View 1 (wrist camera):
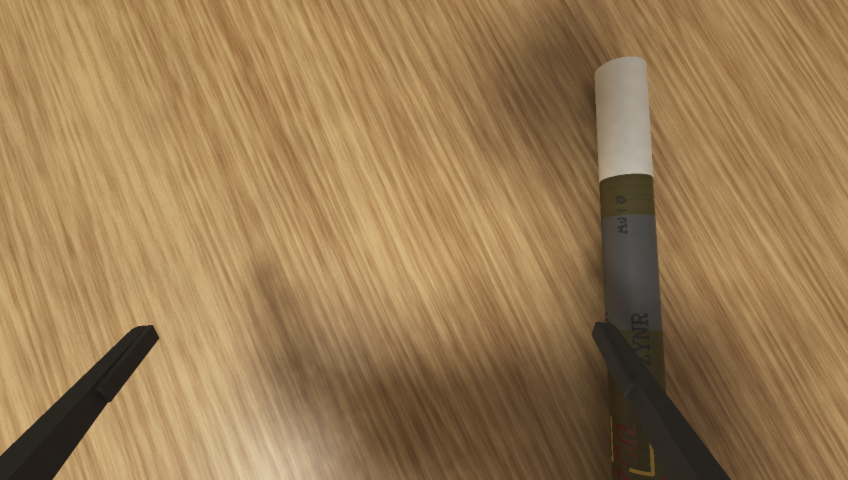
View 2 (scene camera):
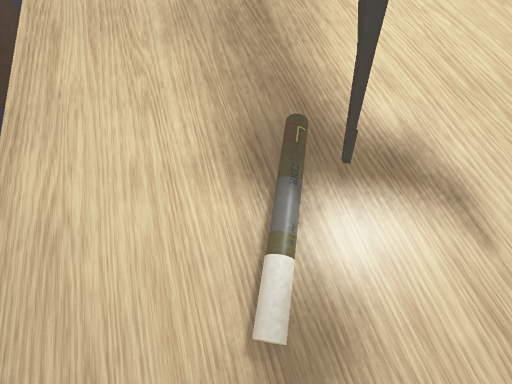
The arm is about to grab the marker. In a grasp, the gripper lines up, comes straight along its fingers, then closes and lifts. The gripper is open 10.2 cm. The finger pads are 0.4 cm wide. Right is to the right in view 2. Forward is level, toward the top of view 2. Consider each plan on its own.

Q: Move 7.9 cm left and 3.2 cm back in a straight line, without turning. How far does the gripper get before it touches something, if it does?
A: All the way

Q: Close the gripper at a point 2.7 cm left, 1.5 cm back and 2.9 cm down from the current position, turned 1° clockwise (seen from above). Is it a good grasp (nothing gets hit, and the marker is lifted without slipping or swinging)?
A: No.

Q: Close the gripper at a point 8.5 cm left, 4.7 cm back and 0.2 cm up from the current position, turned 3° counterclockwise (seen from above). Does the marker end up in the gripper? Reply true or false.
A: false

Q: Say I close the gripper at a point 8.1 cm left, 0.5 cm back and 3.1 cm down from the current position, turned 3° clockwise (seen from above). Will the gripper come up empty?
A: No.

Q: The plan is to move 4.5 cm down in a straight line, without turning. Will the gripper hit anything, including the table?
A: Yes.

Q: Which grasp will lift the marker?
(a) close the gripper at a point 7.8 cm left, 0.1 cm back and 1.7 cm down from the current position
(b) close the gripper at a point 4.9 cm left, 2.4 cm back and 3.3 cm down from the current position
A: (b)

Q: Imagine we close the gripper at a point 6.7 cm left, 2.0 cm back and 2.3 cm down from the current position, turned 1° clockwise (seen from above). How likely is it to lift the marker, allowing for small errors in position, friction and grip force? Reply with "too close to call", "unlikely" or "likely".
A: unlikely

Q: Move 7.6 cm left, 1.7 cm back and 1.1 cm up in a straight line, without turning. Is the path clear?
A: Yes

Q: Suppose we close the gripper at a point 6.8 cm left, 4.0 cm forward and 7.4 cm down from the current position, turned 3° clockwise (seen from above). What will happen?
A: A finger hits the table on the way in.
